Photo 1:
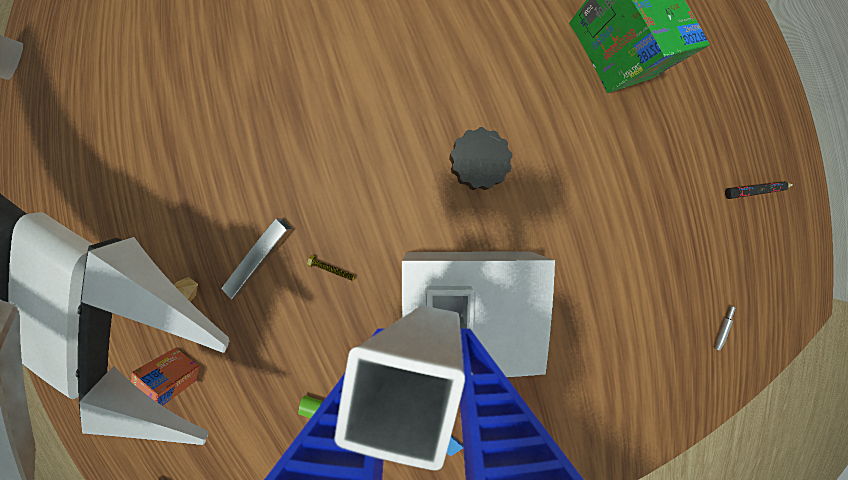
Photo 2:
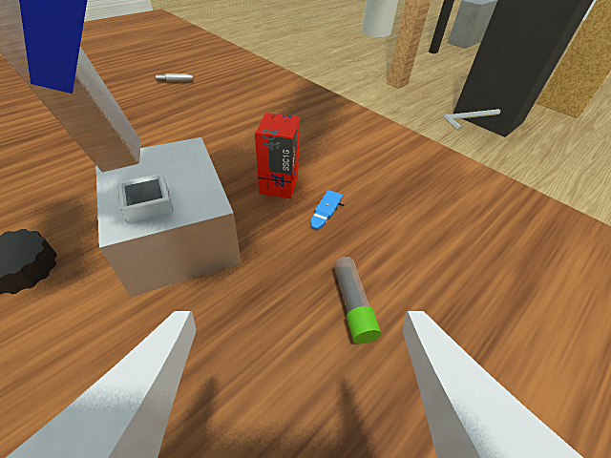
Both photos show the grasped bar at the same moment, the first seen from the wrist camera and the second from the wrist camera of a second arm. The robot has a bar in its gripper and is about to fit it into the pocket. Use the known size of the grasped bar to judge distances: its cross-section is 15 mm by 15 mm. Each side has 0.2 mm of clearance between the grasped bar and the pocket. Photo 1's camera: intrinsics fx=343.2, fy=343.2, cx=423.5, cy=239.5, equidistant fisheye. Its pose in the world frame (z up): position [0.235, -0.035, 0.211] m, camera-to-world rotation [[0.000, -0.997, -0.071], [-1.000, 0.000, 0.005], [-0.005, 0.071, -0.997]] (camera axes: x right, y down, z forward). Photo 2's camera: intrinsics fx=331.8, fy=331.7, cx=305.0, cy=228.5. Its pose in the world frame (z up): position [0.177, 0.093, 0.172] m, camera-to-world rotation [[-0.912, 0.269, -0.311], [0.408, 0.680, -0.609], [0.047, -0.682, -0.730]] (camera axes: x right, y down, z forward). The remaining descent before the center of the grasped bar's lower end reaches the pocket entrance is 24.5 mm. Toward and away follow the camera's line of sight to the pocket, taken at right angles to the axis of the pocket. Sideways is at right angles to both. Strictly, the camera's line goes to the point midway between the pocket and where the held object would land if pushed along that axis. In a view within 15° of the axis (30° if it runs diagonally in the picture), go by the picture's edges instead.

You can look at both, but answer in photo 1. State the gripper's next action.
Tilt the bar's back end 3.1° to the right and 11.7° away from the viewer, pivoting on its tip. Roll it 10.8° anticlockwise, as seen from its back end. Shift the bar 6.8 mm to the right and 2.6 mm away from the viewer. Then slide it straight in.
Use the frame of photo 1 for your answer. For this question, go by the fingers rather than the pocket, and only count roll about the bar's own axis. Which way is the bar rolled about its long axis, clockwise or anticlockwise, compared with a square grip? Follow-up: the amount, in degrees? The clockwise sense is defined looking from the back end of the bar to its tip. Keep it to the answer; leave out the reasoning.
11.3° clockwise
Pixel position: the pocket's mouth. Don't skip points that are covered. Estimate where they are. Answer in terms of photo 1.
(450, 313)
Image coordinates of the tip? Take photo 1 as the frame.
(435, 328)
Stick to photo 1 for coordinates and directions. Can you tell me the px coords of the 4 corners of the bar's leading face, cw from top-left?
(419, 304), (459, 312), (451, 352), (411, 344)
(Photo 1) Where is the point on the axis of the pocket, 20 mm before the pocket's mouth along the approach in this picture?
(453, 328)
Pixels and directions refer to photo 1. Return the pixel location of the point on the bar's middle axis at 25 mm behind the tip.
(430, 340)
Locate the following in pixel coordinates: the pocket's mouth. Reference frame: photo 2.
(142, 190)
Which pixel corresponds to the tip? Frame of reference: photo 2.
(121, 155)
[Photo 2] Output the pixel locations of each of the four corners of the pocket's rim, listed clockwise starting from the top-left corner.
(123, 184), (157, 177), (162, 196), (126, 204)
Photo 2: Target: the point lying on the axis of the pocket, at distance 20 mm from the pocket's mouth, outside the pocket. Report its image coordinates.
(128, 154)
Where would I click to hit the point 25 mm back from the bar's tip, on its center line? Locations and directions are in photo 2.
(81, 100)
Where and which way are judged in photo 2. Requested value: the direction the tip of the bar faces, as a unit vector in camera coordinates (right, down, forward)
[0.09, 0.56, 0.83]
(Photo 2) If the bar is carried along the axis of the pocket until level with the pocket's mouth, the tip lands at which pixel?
(141, 200)
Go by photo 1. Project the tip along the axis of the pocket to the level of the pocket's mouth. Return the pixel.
(433, 310)
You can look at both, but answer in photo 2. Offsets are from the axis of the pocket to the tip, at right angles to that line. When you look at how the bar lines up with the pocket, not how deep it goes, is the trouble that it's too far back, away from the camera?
No
